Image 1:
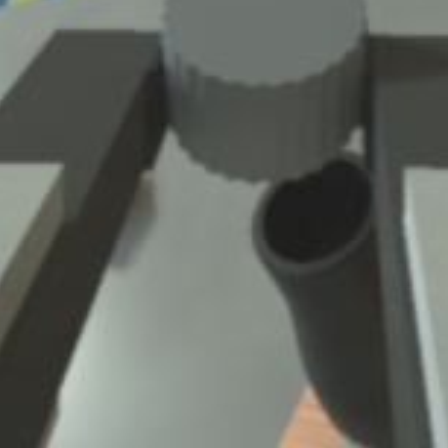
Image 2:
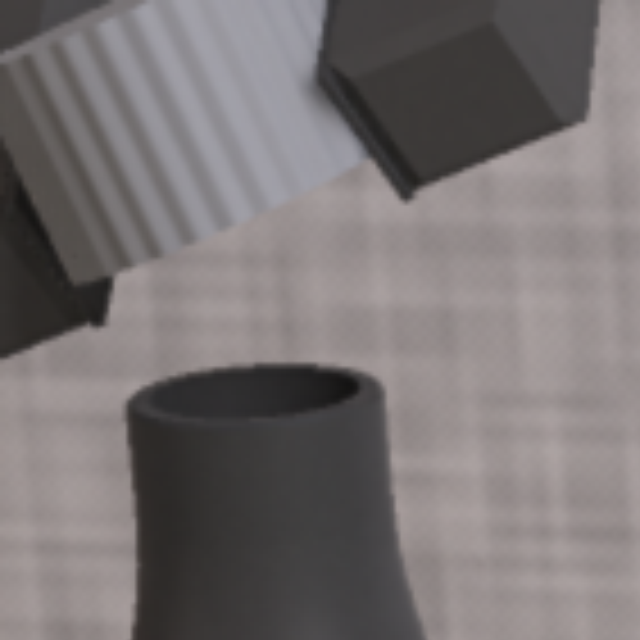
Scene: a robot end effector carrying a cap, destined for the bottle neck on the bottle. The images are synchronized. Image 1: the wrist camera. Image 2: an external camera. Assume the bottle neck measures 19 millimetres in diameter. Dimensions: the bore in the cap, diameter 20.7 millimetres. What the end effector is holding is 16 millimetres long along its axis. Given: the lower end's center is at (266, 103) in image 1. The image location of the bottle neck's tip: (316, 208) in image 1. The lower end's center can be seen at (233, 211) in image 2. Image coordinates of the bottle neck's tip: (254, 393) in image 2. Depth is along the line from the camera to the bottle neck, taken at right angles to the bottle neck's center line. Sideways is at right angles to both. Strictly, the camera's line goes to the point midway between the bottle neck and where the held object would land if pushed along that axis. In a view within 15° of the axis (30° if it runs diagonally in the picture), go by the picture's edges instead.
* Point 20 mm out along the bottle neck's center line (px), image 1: (259, 107)
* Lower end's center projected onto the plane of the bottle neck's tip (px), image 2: (251, 412)
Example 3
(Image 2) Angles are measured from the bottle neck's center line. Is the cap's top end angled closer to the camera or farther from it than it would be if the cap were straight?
It's angled farther from the camera.
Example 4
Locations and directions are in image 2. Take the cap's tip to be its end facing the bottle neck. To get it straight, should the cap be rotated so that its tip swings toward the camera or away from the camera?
Away from the camera
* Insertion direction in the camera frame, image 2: [0.02, 0.94, 0.34]
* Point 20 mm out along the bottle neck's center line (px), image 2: (230, 124)
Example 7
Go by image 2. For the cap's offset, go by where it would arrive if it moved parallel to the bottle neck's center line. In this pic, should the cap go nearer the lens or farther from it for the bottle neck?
Farther
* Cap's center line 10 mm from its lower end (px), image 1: (265, 46)
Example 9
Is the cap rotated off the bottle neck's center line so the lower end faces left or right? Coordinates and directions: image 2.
Right
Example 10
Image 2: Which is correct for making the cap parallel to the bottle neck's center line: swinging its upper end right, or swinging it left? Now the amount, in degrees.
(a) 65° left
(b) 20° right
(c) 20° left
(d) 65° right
b
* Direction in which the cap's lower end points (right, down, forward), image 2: [0.39, 0.88, 0.27]
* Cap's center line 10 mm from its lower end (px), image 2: (172, 83)
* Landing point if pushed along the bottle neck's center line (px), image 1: (306, 175)
